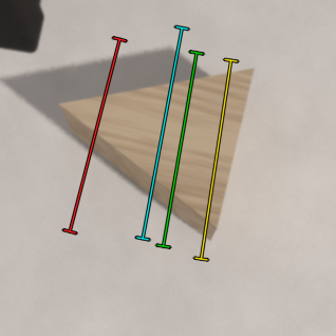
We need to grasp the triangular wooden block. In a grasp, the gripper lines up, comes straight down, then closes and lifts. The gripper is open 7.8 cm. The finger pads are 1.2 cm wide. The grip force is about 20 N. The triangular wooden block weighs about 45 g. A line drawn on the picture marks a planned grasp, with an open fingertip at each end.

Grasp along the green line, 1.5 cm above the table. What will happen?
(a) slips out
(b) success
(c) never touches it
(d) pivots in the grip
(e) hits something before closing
b
